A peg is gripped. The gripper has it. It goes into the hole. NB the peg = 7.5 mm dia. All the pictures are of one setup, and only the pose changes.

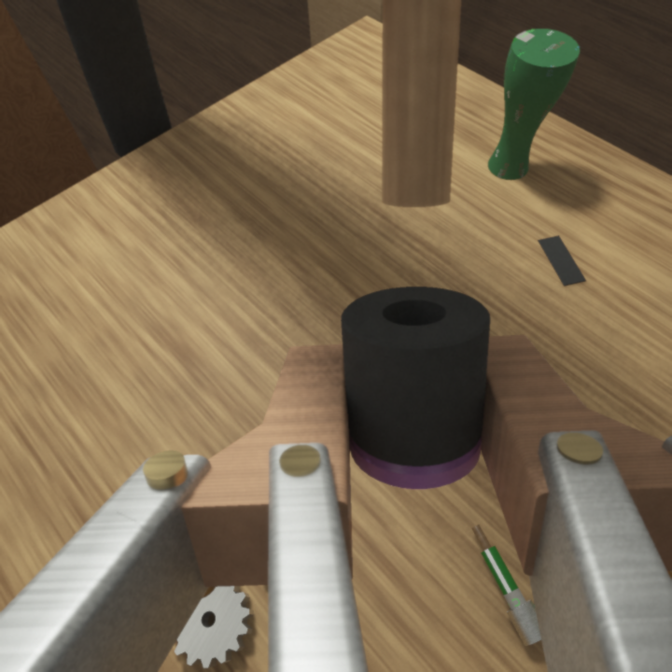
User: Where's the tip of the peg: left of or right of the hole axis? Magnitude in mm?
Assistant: 0.2 mm right
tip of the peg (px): (415, 200)
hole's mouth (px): (414, 312)
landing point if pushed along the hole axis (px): (415, 332)
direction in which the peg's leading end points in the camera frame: [0.04, 0.91, 0.41]

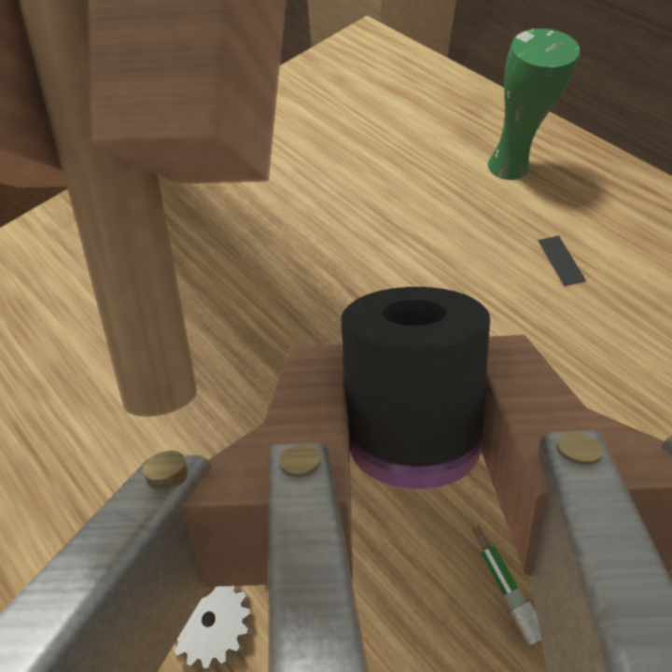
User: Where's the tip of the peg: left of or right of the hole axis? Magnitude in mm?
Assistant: 31.2 mm left
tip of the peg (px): (160, 396)
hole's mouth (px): (414, 312)
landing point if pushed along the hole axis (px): (161, 400)
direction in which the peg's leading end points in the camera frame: [0.04, 0.91, 0.42]

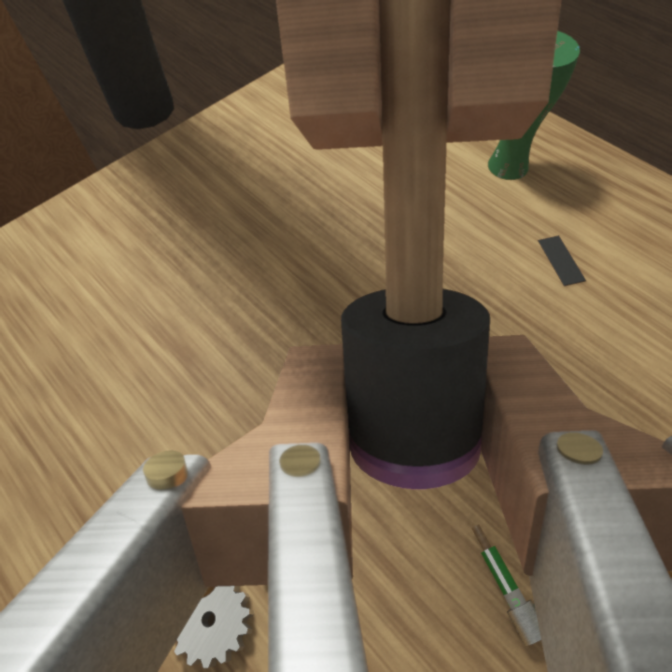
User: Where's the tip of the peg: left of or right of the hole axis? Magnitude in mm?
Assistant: 0.0 mm
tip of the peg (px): (414, 311)
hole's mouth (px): (414, 312)
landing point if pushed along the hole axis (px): (414, 312)
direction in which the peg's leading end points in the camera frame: [0.07, 0.89, 0.44]

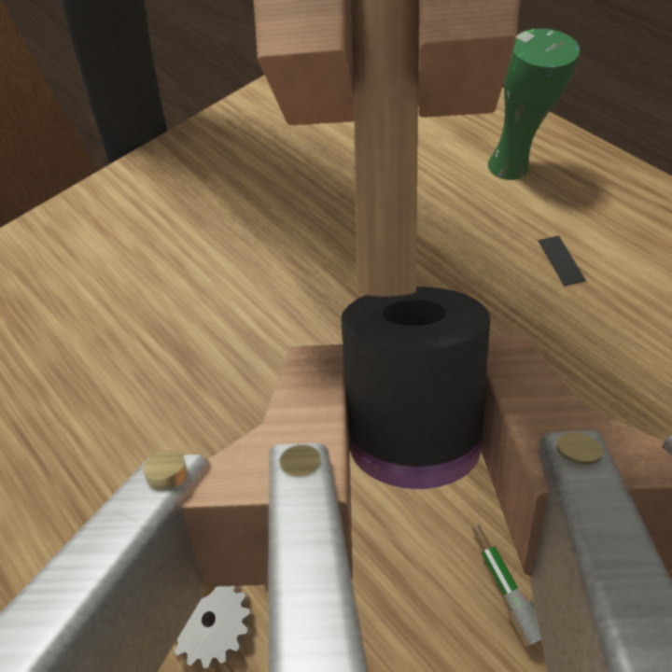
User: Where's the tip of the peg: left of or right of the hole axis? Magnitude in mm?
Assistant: 3.6 mm left
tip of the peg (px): (386, 290)
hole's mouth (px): (414, 312)
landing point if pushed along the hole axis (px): (387, 323)
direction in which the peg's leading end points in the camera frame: [0.03, 0.96, 0.26]

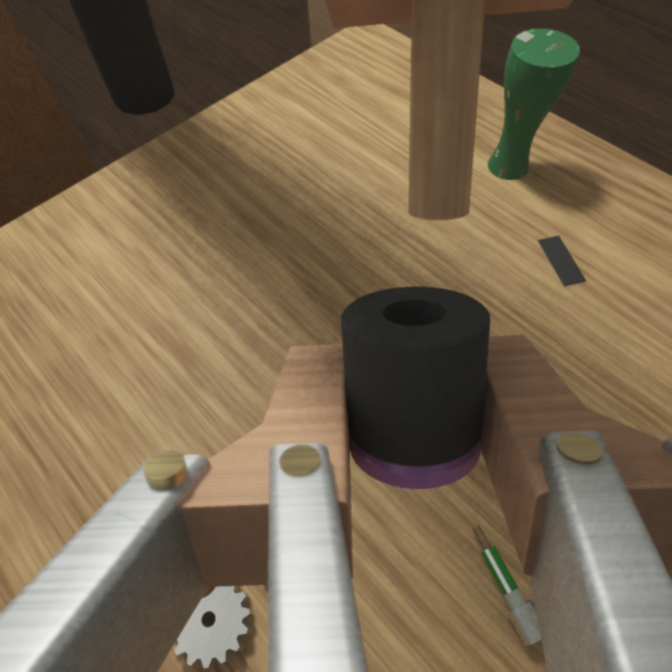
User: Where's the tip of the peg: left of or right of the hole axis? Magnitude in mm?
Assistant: 3.0 mm right
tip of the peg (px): (438, 211)
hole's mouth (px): (414, 312)
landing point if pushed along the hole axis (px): (436, 310)
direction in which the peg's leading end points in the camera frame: [0.05, 0.87, 0.48]

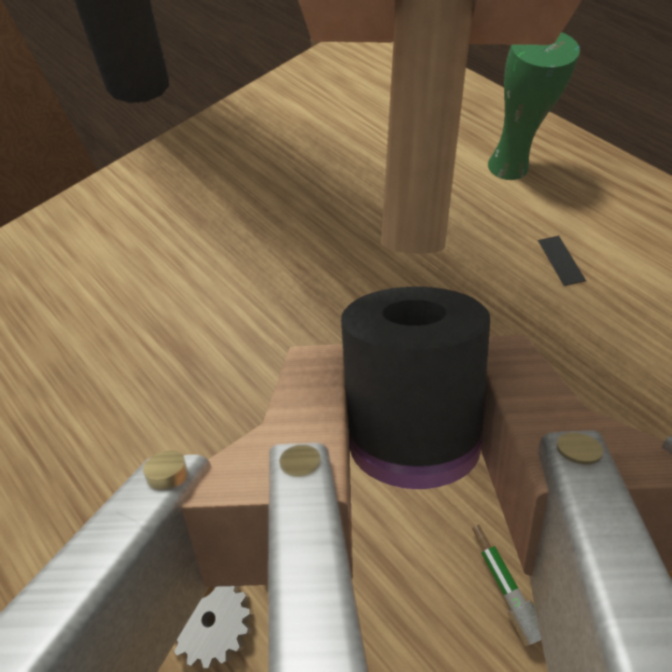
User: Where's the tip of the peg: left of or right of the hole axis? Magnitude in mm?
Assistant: 0.1 mm left
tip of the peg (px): (412, 244)
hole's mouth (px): (414, 312)
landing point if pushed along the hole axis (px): (412, 329)
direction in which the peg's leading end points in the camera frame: [-0.02, 0.90, 0.44]

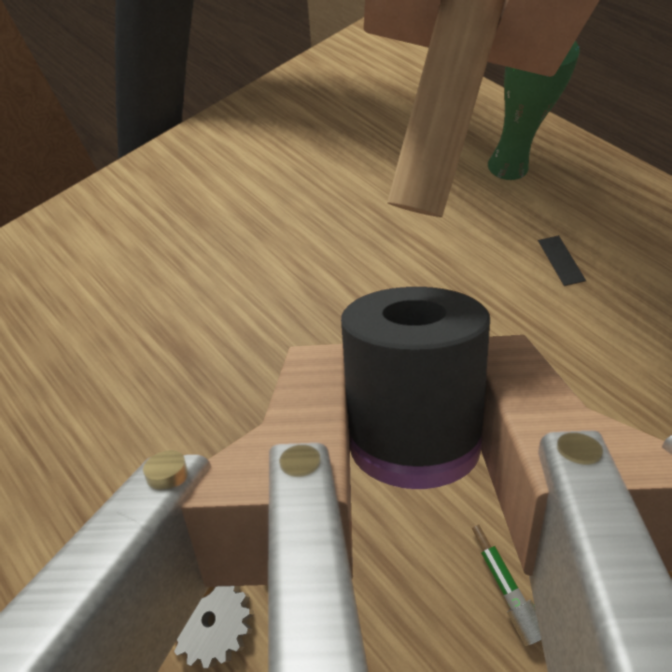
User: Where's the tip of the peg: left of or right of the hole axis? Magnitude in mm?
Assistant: 0.1 mm right
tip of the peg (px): (414, 210)
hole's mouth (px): (414, 312)
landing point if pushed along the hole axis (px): (414, 301)
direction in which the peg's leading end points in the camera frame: [-0.25, 0.95, 0.19]

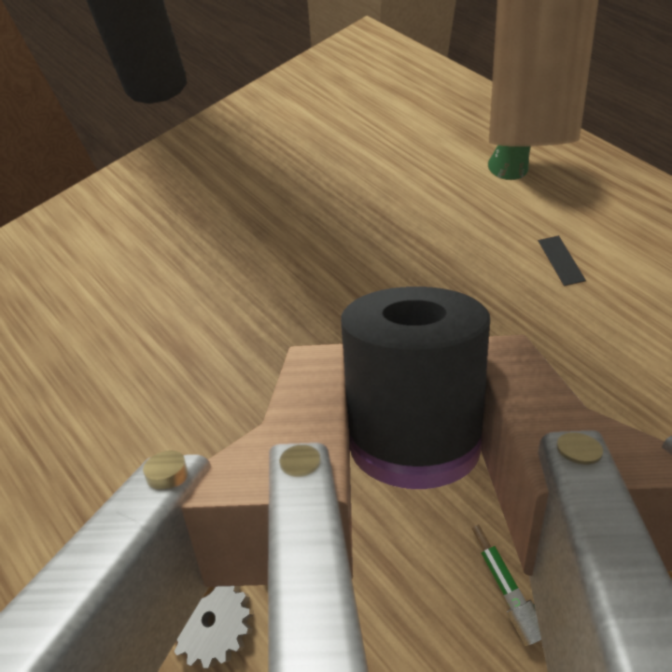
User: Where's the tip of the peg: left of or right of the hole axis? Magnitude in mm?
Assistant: 11.7 mm right
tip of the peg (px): (532, 140)
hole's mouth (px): (414, 312)
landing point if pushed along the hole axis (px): (510, 368)
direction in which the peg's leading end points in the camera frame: [0.07, 0.89, 0.44]
